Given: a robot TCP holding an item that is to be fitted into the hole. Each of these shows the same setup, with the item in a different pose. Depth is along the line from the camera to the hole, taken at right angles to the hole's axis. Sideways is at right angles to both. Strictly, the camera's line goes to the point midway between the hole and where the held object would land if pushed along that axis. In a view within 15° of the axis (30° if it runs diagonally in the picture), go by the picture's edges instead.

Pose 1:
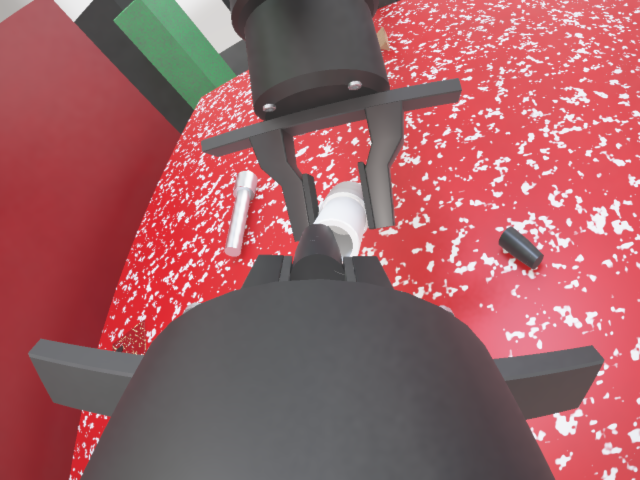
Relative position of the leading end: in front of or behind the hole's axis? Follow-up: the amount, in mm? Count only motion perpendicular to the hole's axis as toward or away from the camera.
0.7 mm in front
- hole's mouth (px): x=332, y=244
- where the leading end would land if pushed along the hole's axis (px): x=318, y=236

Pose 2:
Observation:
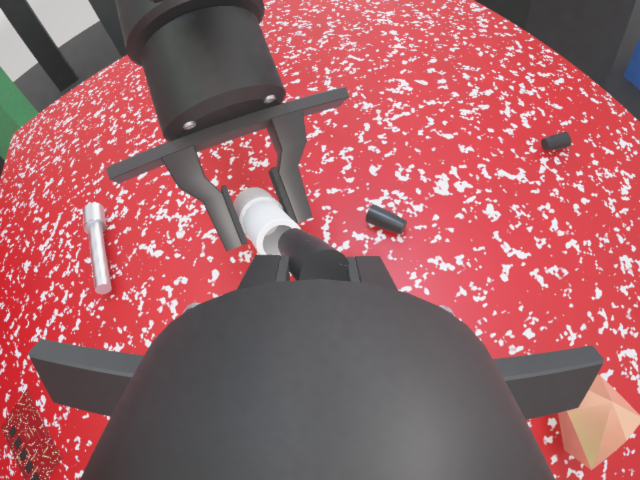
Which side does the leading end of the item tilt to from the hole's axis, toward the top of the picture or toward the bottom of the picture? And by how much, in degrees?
3° down
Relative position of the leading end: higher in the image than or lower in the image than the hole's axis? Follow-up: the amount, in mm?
5.6 mm higher
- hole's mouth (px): x=280, y=242
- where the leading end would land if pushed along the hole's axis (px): x=280, y=228

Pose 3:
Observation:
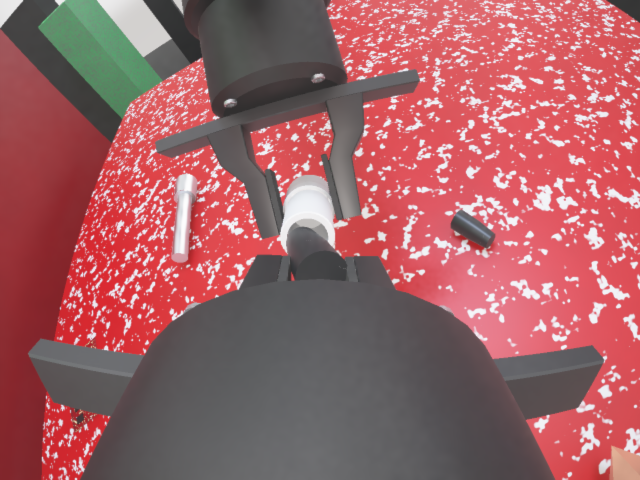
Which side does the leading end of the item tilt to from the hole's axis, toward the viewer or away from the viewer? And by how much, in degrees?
4° away
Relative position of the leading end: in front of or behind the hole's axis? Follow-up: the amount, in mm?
1.1 mm behind
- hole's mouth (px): x=307, y=237
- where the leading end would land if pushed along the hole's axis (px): x=302, y=240

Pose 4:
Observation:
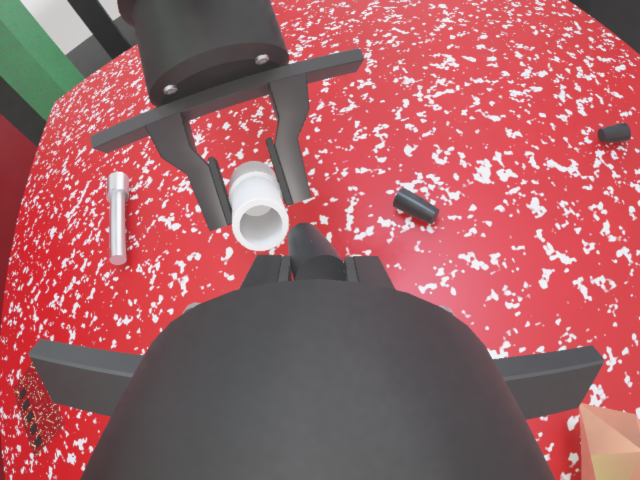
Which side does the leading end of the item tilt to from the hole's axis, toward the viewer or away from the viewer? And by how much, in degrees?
0°
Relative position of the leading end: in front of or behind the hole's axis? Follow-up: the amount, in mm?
8.8 mm behind
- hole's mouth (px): x=260, y=225
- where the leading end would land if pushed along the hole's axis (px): x=303, y=237

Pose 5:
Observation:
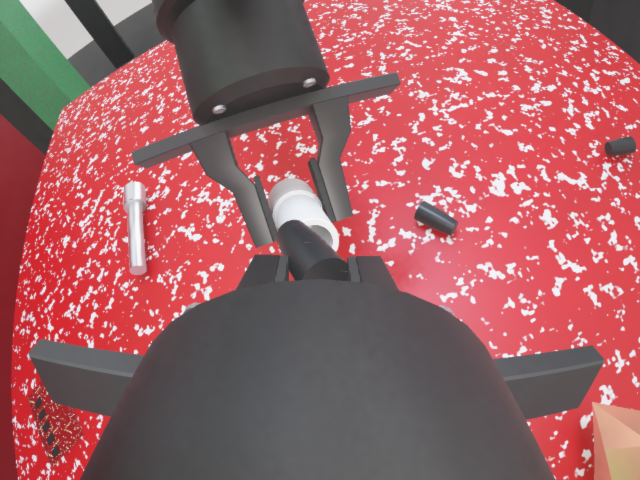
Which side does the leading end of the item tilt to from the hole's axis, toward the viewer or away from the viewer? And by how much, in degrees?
10° toward
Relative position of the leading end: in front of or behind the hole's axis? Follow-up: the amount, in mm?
7.1 mm in front
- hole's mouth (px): x=313, y=244
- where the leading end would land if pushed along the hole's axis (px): x=291, y=233
